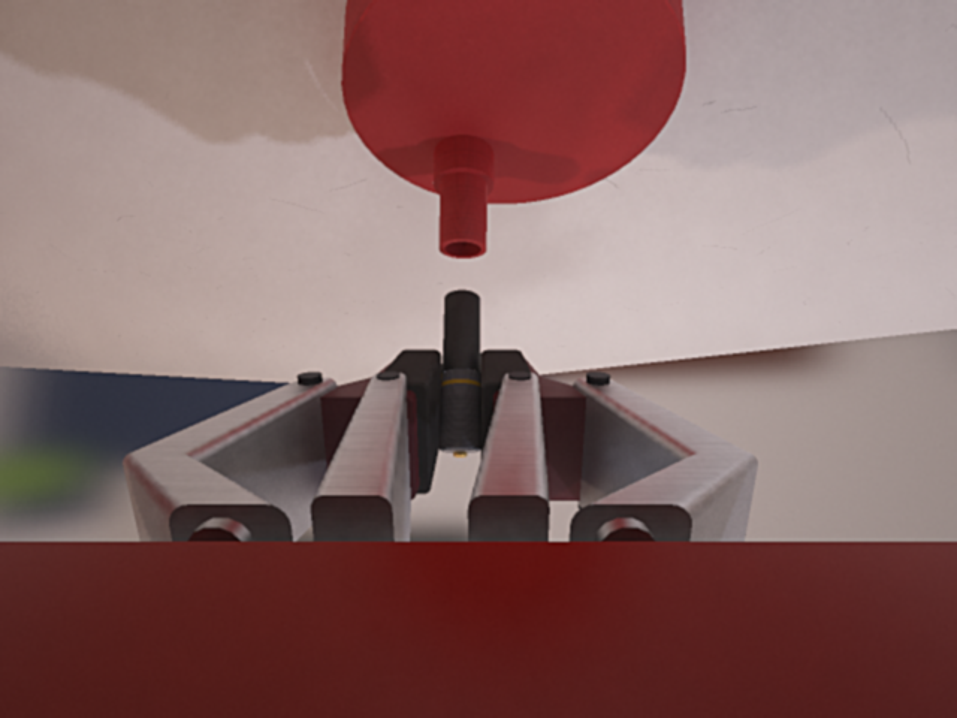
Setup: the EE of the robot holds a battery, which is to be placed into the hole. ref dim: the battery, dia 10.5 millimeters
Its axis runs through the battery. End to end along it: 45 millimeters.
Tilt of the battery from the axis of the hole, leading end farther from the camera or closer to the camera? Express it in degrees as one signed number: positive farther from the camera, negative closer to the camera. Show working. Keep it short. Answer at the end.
If it were straight, the battery would be seen about 73° from end-on
It's seen about 63° from end-on
Its rear end leans 73 - 63 = 10° closer to the camera, so its leading end points farther from the camera
Final answer: +10
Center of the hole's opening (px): (462, 249)
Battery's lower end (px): (462, 297)
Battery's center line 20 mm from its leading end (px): (461, 362)
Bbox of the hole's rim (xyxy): [444, 241, 481, 256]
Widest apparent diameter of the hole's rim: 37 px
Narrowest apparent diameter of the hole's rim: 15 px
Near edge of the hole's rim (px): (463, 241)
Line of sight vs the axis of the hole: 67°
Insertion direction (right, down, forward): [0.01, -0.99, 0.15]
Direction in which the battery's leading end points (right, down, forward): [0.00, -0.95, 0.32]
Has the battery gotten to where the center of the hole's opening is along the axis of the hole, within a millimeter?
No
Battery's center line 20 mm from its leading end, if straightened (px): (461, 365)
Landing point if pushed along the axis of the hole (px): (462, 249)
